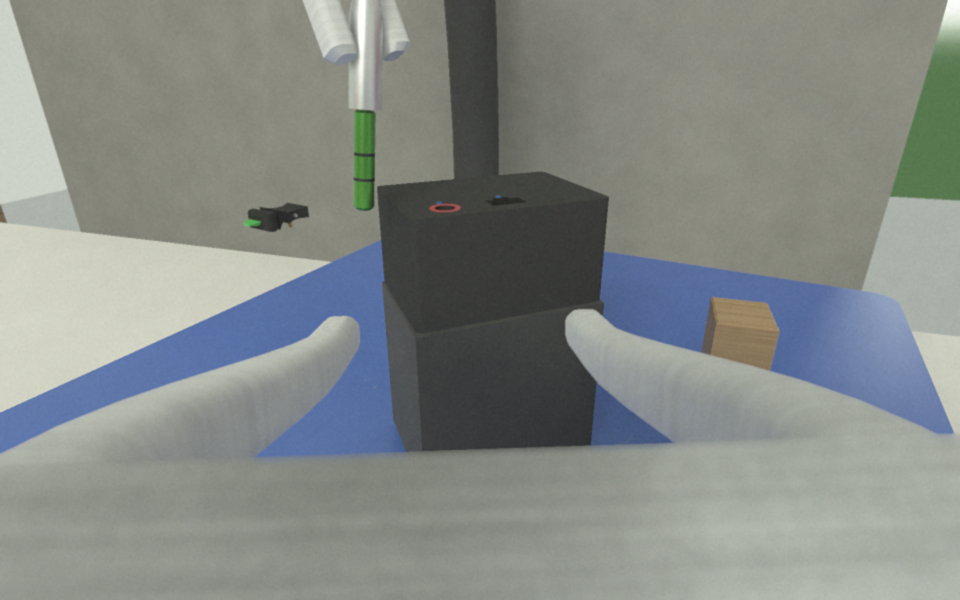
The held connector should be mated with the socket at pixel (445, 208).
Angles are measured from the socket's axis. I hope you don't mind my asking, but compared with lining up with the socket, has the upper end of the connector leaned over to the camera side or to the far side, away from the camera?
Far side
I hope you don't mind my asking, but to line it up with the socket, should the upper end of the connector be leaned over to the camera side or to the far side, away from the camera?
Camera side
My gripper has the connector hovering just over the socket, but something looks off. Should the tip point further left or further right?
Further right.
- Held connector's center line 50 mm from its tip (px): [365, 35]
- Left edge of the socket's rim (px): [434, 208]
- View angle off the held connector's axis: 79°
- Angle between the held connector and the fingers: 27°
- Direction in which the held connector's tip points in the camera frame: [-0.08, 0.94, 0.32]
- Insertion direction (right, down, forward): [0.01, 0.92, 0.40]
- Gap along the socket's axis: 0 mm
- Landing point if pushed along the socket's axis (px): [364, 210]
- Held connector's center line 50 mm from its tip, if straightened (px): [347, 34]
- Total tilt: 7°
